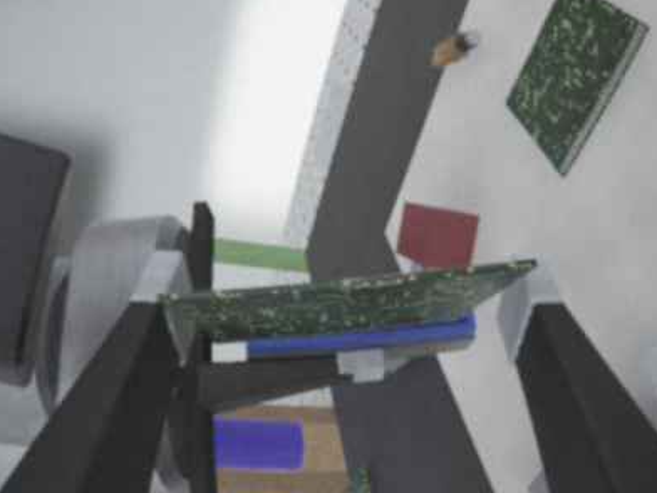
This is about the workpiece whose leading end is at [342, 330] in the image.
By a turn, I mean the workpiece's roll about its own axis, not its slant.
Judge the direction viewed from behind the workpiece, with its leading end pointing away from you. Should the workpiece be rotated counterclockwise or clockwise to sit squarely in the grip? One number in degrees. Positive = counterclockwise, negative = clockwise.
-6

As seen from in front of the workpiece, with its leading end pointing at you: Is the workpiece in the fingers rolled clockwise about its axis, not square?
yes

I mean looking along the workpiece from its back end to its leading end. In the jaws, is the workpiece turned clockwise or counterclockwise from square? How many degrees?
counterclockwise, 6 degrees

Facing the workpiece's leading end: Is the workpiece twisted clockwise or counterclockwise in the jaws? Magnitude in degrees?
clockwise, 6 degrees
